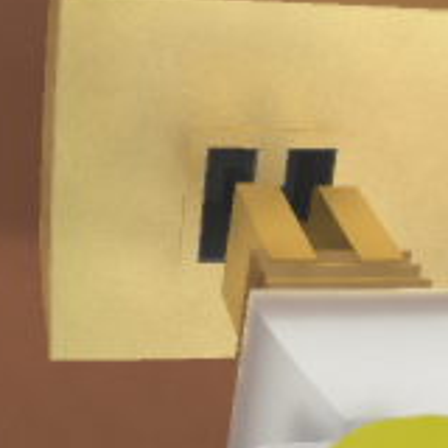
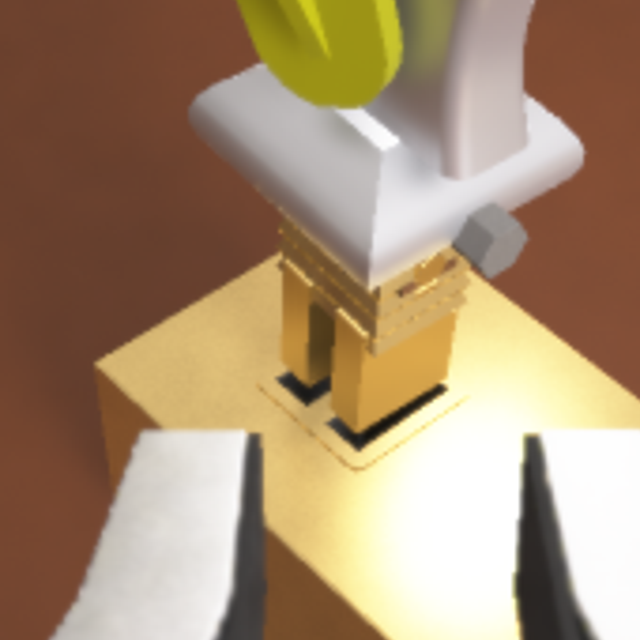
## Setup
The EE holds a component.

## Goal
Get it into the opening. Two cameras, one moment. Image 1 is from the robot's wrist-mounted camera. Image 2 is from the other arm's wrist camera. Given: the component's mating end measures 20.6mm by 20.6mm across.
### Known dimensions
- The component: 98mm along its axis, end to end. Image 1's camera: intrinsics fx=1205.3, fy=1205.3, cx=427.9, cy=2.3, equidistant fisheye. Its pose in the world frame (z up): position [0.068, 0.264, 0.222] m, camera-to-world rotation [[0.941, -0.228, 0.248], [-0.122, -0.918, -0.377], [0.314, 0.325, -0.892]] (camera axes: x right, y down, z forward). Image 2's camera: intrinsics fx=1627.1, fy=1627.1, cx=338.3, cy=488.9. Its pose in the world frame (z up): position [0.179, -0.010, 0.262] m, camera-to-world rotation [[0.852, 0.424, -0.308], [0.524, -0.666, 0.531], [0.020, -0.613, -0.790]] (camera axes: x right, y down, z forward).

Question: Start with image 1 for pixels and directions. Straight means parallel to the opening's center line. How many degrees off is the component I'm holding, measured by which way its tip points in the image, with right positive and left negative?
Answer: -1.9°
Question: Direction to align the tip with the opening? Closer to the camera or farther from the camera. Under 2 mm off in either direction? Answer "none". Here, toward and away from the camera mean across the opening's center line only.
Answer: closer
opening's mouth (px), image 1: [266, 207]
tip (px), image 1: [286, 237]
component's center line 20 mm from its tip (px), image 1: [319, 300]
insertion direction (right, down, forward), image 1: [-0.31, -0.32, 0.89]
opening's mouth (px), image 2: [362, 384]
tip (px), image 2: [363, 372]
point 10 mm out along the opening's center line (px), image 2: [364, 346]
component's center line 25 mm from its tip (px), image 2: [372, 271]
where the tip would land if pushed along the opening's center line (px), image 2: [362, 397]
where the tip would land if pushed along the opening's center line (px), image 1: [278, 218]
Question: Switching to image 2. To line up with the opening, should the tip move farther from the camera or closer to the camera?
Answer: farther
